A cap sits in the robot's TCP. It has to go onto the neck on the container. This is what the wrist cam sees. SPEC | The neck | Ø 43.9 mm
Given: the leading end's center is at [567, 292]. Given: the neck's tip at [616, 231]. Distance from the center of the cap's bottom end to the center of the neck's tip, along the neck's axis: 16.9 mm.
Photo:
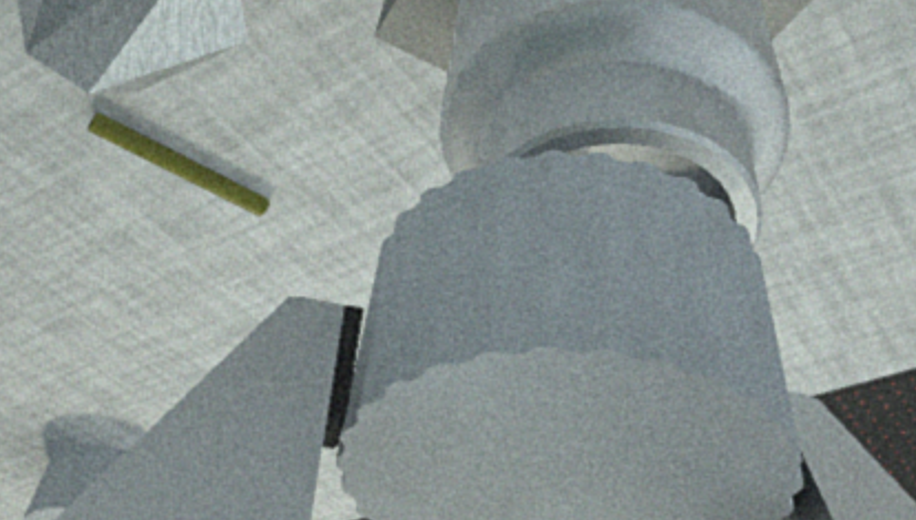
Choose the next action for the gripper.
Shift the cap 7.2 mm right and 6.5 mm to the far side. Then push it straight on.
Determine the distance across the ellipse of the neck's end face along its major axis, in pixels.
278 px
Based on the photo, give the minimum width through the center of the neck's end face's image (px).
187 px
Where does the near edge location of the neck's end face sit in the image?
[616, 127]
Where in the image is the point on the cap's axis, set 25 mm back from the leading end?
[566, 466]
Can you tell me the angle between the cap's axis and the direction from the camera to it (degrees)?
50.7 deg
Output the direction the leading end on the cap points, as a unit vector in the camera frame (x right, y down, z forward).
[0.05, -0.64, 0.77]
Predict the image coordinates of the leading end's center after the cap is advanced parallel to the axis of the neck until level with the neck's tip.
[567, 201]
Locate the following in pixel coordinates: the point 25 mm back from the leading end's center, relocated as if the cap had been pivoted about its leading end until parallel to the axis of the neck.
[565, 468]
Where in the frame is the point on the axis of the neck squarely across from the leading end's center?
[620, 322]
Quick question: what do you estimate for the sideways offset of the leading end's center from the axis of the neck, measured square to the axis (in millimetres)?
9.7 mm
